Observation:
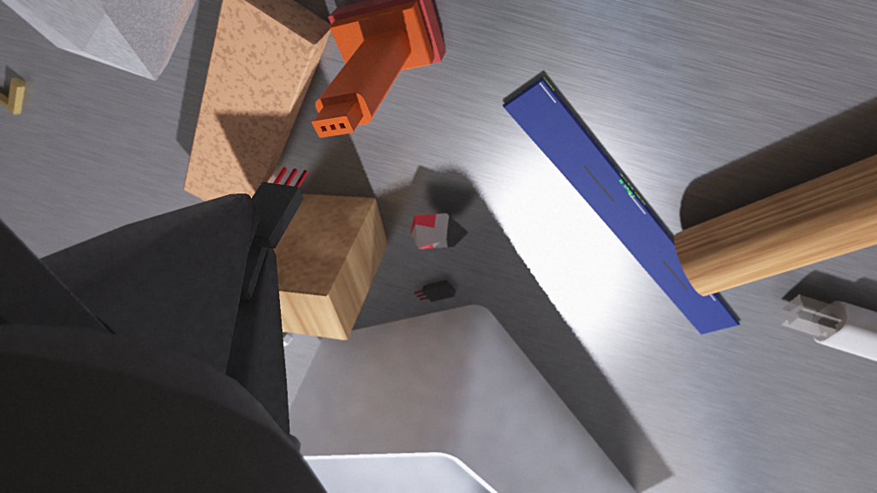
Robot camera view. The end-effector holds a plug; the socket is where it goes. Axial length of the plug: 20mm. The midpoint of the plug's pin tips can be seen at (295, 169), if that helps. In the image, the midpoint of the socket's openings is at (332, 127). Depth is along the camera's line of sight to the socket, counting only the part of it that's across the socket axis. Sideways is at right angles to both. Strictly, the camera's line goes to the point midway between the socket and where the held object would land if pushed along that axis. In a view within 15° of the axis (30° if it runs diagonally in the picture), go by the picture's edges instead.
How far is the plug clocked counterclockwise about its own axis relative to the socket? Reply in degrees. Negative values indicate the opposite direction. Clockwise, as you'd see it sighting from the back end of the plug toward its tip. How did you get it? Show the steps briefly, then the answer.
Across its tip, its midline runs from (283, 168) to (307, 171)
Matched to the socket, that would run from (285, 170) to (306, 169)
So it's rolled about 14° clockwise
Final answer: -14
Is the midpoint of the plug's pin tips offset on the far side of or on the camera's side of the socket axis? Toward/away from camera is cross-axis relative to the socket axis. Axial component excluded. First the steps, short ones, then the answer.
Tip at (295, 169), socket at (332, 127)
Gap along the axis ≈ 13.7 mm
Pushed straight in, it lands at (319, 135)
Its miss has a component of 14.4 px away from the camera
Scale that way ≈ 3.16 px/mm
Offset = 14.4 / 3.16 = 4.6 mm
Final answer: Far side
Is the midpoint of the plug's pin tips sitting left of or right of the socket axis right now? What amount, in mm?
Left, 1.3 mm
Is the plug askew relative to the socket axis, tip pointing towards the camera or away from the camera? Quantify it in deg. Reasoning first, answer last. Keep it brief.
Tip at (295, 169)
10 mm back along its center line: (275, 202)
If it were straight, that would be at (275, 198)
The difference has a component of 3.7 px away from the camera
At about 3.04 px/mm, that's 3.7 / 3.04 = 1.2 mm
Its back end leans asin(1.2 / 10) = 7° that way, so its tip points towards the camera
Final answer: Towards, 7 deg
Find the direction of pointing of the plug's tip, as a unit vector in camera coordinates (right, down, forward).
[0.26, -0.78, 0.57]
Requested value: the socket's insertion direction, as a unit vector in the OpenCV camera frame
[0.23, -0.70, 0.67]
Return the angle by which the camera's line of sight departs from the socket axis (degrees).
41 deg
